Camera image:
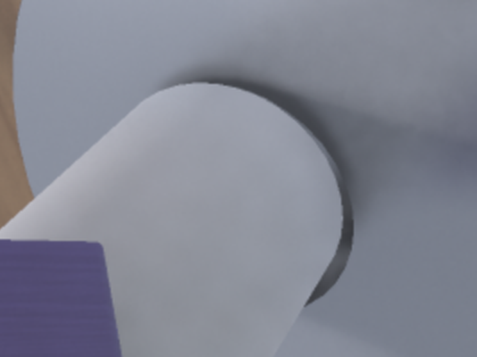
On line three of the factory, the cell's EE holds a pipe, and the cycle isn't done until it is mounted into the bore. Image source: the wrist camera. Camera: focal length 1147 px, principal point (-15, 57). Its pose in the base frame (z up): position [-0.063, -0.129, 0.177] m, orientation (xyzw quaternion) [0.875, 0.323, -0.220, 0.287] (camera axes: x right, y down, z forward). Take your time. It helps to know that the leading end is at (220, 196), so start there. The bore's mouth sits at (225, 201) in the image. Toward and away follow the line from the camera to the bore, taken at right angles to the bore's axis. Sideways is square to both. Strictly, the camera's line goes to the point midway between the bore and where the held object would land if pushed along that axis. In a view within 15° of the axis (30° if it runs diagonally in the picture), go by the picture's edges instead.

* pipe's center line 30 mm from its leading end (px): (138, 294)
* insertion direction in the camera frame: [0.57, -0.36, 0.74]
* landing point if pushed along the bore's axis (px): (229, 185)
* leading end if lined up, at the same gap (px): (216, 212)

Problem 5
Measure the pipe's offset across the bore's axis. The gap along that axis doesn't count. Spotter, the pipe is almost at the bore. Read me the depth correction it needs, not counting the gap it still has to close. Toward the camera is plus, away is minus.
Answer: -2.9 mm

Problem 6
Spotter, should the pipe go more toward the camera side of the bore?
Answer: No

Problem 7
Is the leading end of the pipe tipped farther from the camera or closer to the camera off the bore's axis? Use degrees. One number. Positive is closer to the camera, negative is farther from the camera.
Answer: -3

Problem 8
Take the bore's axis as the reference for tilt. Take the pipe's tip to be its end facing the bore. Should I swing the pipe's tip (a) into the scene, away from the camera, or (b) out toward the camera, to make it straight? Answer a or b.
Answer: b

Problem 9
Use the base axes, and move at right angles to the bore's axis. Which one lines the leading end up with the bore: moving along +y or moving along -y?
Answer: -y

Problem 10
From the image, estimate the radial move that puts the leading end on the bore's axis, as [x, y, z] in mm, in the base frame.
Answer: [1.4, -2.8, 0.0]

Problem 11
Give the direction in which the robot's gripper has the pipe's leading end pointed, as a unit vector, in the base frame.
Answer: [-0.03, -0.05, -1.00]

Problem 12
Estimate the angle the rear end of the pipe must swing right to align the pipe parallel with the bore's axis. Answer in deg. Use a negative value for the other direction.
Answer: -2

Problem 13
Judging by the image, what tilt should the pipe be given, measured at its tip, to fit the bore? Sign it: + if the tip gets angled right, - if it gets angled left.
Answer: 2°

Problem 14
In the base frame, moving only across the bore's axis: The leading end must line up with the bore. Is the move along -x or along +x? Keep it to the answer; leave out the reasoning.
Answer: +x
